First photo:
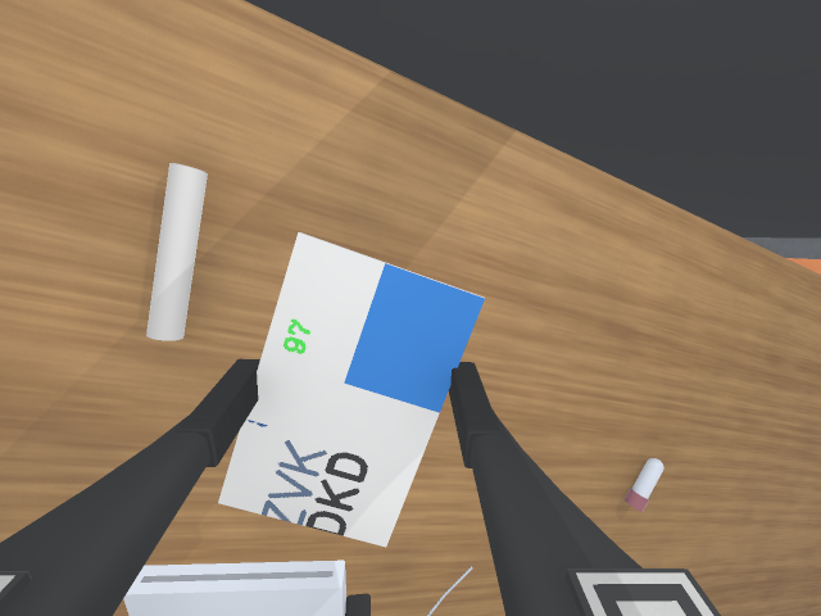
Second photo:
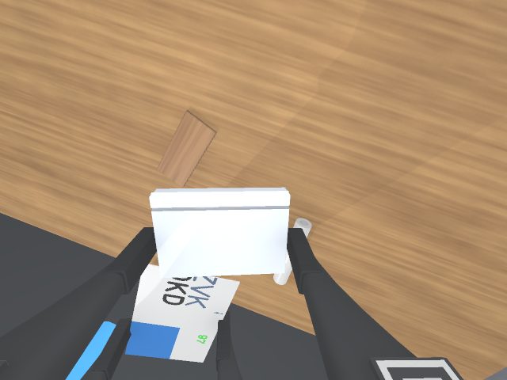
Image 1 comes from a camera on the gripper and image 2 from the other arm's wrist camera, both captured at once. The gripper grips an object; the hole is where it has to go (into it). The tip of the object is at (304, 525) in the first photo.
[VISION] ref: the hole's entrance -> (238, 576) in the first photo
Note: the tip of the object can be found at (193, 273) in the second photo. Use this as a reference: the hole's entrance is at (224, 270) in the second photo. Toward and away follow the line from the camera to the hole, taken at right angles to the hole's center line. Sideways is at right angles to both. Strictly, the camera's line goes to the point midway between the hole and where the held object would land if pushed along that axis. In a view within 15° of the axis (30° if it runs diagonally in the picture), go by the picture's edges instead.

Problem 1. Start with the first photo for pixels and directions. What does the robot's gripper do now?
Swing the object's tail end 20° left, pivoting on its leading end. Shift the object 19.8 mm left and 1.8 mm toward the camera. Then guide it straight in.
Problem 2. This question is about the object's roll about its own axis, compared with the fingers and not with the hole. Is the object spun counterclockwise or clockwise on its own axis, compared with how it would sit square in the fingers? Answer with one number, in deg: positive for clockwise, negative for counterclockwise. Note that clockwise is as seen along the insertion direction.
-1
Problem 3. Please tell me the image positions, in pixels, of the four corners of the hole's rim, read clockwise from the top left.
(145, 576), (331, 571), (330, 577), (142, 582)
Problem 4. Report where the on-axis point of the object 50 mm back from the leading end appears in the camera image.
(353, 382)
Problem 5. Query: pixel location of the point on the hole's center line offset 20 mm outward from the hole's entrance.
(229, 525)
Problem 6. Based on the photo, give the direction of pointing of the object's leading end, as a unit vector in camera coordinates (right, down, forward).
[-0.34, 0.93, 0.17]
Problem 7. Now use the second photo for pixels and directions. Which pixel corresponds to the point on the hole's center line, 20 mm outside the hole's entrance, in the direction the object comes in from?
(225, 300)
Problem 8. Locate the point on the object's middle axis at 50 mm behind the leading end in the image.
(175, 327)
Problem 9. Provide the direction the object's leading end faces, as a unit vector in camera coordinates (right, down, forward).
[0.34, -0.85, -0.40]
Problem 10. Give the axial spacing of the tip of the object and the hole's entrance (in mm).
8.6 mm
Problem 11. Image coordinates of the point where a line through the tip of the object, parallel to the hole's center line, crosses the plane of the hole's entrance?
(192, 260)
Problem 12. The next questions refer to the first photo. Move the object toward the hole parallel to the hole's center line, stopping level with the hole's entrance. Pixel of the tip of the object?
(306, 545)
